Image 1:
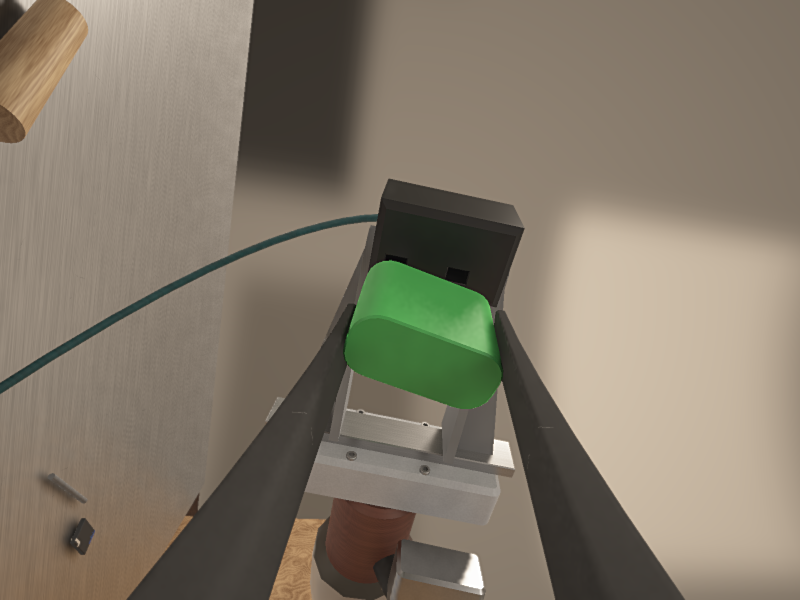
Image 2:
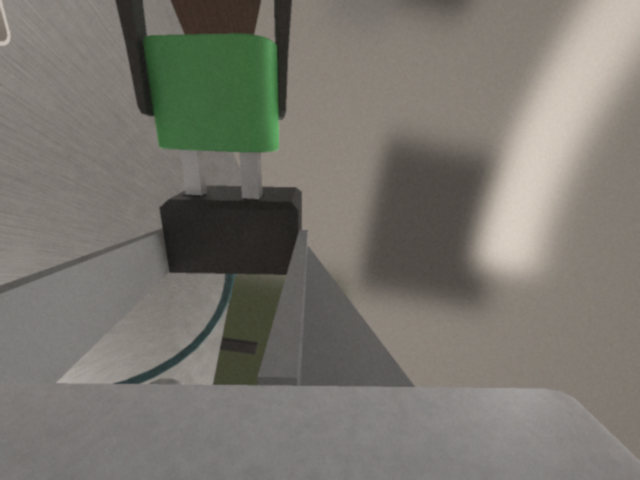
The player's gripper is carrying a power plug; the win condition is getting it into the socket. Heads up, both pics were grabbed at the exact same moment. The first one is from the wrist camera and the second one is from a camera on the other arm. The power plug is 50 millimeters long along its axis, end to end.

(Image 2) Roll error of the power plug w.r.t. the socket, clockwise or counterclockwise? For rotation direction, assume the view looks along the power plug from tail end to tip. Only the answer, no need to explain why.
clockwise

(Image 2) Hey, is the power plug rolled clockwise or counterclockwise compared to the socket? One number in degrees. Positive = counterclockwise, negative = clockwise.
-10.1

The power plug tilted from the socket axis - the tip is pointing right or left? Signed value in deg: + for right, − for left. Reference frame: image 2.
0.0

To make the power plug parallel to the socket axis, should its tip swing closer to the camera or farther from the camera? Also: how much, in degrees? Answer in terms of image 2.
0.0°

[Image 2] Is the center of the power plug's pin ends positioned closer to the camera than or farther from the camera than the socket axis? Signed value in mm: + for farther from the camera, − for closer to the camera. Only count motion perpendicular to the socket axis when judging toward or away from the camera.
-3.0

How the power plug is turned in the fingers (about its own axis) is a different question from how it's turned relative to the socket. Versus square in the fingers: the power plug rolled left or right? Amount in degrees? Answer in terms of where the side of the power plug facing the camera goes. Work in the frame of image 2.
20.6° left

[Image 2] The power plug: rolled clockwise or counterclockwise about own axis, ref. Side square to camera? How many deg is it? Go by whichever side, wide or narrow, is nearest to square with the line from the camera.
26.3° clockwise
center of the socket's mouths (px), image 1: (426, 270)
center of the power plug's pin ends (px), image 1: (426, 277)
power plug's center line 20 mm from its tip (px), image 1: (425, 306)
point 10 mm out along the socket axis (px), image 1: (425, 283)
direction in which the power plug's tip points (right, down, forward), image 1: [0.07, -0.49, 0.87]
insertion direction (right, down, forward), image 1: [0.07, -0.49, 0.87]
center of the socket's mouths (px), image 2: (223, 195)
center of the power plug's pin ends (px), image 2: (224, 196)
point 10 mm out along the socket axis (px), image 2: (221, 168)
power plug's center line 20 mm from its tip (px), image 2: (219, 140)
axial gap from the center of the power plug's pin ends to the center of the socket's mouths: 0.1 mm
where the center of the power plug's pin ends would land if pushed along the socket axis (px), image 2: (224, 197)
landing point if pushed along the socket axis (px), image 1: (426, 277)
